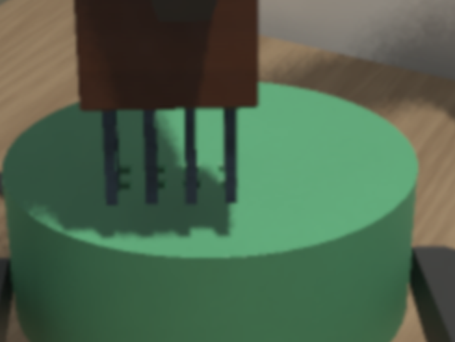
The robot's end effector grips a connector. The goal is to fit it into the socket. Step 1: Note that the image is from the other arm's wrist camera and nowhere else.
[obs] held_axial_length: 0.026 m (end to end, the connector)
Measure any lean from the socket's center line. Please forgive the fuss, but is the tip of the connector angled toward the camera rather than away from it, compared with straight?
Yes
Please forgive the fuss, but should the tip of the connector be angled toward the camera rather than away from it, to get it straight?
No
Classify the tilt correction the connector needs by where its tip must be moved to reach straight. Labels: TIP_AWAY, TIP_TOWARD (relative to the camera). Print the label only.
TIP_AWAY
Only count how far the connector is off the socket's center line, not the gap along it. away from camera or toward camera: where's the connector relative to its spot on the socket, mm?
toward camera, 11.2 mm
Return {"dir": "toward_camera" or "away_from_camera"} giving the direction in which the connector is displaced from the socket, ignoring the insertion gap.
{"dir": "toward_camera"}
